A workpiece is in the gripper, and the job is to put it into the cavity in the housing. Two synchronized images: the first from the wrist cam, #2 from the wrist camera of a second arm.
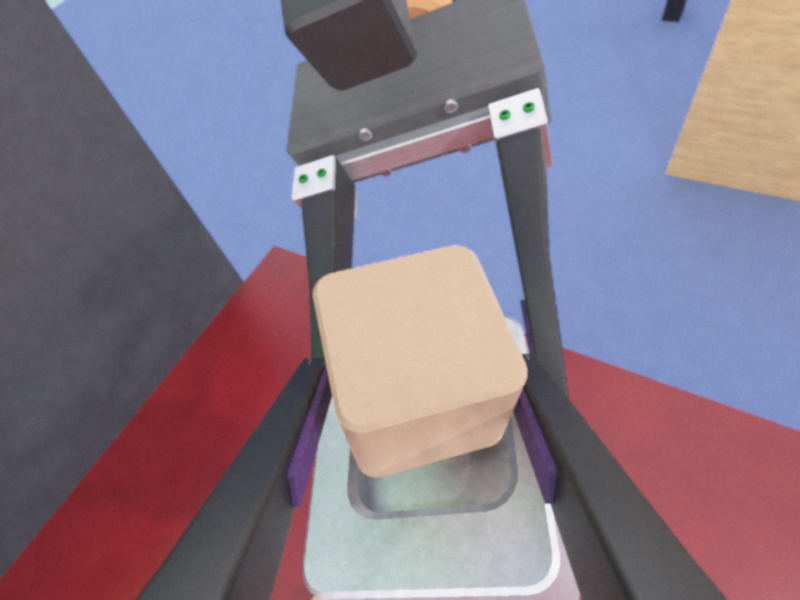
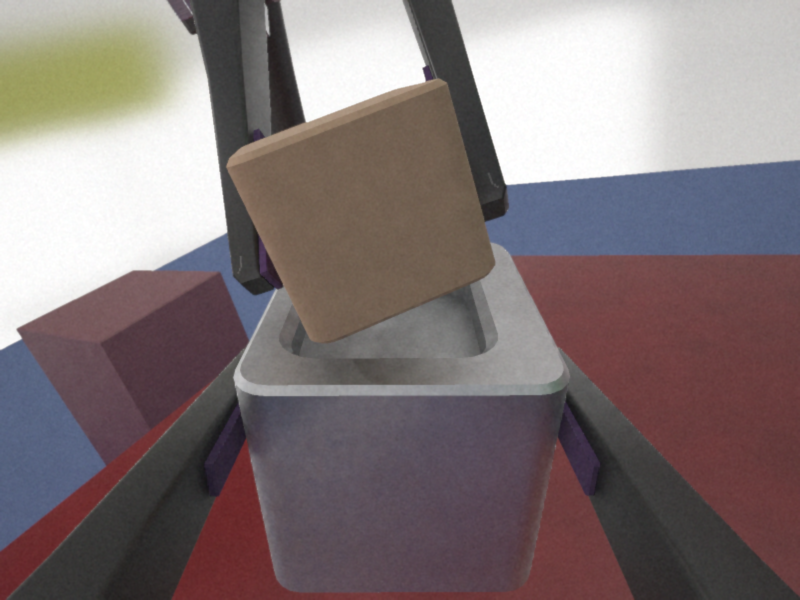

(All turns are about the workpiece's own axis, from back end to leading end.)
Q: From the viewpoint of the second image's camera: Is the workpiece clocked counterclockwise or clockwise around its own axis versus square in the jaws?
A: counterclockwise

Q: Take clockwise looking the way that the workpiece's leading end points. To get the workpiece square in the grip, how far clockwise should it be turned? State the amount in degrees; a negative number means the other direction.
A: 15
